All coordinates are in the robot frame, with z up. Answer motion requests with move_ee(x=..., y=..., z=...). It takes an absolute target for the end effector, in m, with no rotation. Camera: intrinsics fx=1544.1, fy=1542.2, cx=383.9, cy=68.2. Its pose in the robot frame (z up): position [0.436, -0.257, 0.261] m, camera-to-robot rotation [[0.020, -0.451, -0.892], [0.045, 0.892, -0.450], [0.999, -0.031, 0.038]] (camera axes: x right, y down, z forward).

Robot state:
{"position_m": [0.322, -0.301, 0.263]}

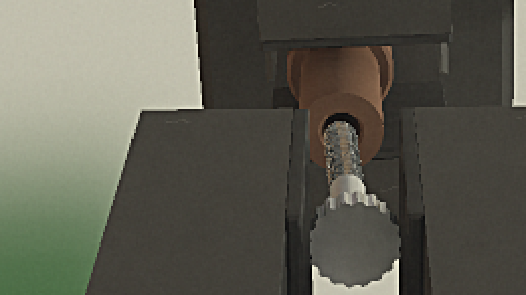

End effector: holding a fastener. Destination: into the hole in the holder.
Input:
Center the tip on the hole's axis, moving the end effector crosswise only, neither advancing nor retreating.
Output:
move_ee(x=0.319, y=-0.299, z=0.263)
